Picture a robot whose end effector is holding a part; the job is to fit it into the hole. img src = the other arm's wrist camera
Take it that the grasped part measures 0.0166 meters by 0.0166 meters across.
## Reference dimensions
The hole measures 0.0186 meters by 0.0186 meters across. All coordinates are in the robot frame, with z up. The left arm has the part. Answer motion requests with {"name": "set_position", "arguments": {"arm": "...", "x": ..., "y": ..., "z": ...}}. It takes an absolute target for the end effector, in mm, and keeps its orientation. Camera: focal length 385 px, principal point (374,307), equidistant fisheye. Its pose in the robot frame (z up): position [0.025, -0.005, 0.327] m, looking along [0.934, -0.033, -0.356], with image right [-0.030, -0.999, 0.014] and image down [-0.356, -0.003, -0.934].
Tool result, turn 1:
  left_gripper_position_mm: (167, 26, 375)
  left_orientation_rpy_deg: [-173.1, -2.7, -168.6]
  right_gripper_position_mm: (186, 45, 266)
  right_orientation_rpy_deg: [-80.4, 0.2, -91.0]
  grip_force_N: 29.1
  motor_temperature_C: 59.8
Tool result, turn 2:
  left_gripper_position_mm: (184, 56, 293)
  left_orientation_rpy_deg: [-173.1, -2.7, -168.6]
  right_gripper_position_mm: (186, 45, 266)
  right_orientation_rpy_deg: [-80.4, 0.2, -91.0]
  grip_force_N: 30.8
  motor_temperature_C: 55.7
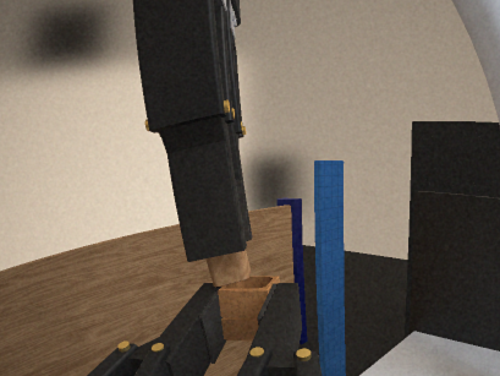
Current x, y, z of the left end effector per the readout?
(184, 56, 293)
